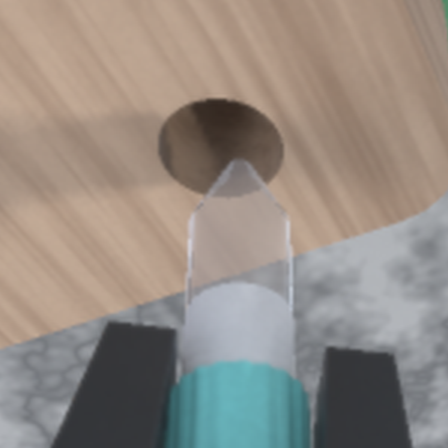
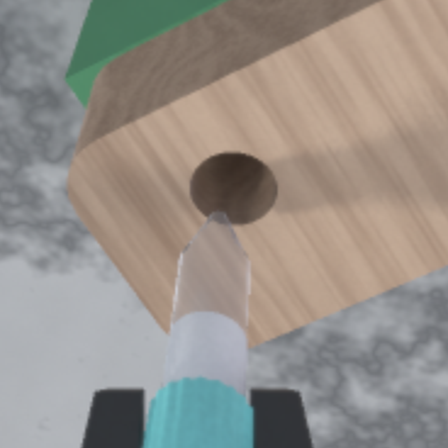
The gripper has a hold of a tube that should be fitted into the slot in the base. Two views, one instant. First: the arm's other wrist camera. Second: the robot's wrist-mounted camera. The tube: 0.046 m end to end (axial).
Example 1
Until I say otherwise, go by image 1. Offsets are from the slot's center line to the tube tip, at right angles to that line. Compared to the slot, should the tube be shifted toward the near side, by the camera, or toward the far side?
Toward the far side, 1.7 mm.

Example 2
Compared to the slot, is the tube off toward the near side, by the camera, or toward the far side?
Toward the near side, 1.7 mm.

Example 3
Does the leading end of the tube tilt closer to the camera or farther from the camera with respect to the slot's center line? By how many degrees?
farther, 1°

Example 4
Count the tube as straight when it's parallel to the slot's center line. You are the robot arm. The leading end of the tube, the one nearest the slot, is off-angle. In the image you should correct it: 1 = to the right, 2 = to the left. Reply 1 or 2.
1

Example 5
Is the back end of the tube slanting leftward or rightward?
It slants rightward.

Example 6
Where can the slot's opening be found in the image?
[221, 150]

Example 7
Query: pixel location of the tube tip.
[240, 168]

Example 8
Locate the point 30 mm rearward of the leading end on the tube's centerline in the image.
[239, 377]

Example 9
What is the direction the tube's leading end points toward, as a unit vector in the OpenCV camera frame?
[-0.03, -0.80, 0.60]

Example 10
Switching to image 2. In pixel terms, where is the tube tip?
[218, 217]

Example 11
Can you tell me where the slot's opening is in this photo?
[233, 189]

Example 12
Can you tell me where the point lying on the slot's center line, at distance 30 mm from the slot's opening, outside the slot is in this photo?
[230, 347]

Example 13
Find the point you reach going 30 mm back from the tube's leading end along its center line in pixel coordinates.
[203, 392]

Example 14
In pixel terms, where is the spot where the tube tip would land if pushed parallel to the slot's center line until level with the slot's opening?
[219, 197]

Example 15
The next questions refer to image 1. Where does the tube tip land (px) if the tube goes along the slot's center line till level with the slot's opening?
[241, 141]

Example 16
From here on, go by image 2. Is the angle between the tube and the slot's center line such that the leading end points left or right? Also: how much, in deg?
right, 2°
